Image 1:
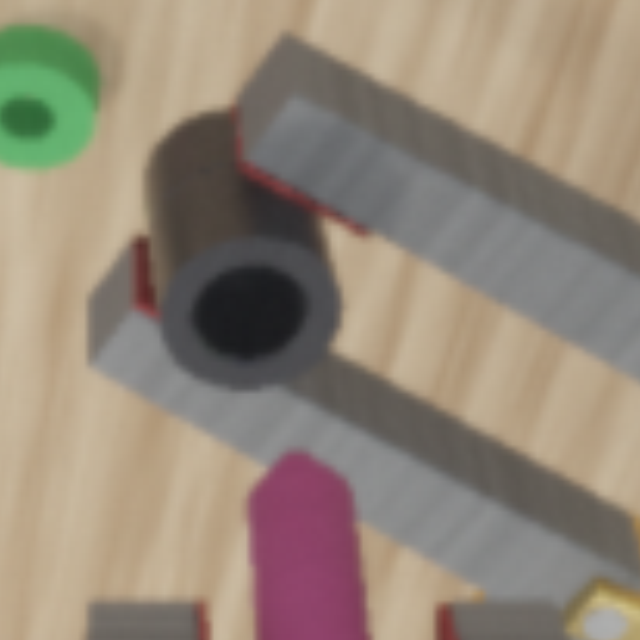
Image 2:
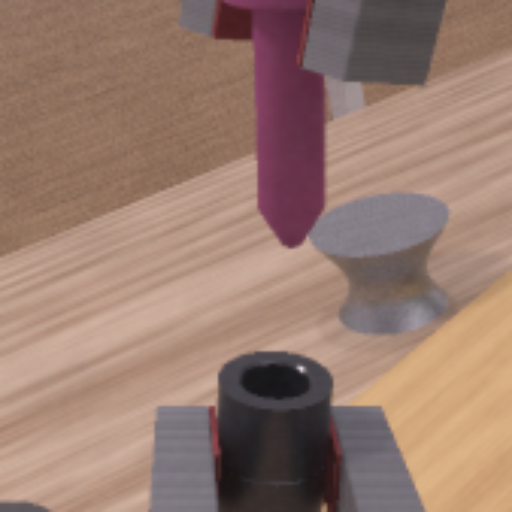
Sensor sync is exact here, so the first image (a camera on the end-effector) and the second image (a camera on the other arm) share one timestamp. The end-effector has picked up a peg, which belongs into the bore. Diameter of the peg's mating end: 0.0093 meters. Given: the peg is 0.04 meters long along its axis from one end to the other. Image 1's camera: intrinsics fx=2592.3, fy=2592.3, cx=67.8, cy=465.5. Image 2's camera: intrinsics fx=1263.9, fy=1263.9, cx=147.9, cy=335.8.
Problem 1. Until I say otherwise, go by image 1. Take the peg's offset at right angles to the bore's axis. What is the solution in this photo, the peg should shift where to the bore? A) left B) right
A
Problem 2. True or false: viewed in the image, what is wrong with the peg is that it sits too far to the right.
True
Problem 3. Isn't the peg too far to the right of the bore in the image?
Yes
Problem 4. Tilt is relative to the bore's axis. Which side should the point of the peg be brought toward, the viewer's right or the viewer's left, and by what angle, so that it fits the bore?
The viewer's left, 3°
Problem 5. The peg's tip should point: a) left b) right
a
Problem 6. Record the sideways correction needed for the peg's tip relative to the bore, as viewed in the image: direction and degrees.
Left, 3°
